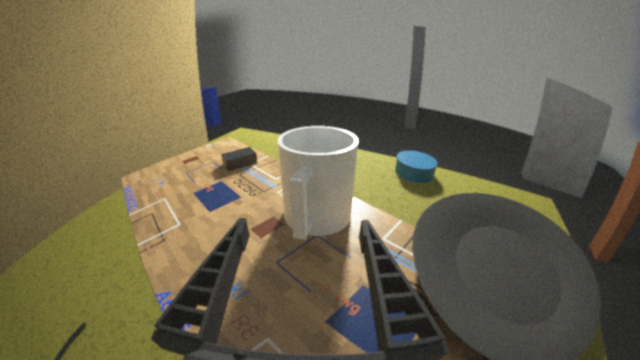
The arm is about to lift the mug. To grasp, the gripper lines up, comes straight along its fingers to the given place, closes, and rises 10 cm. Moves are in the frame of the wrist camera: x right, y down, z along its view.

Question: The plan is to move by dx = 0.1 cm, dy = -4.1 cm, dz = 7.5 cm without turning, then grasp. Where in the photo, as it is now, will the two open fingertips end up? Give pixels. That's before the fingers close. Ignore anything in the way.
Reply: (272, 167) and (347, 167)

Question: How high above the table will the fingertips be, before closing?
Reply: 8.1 cm

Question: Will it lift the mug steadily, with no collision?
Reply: Yes.
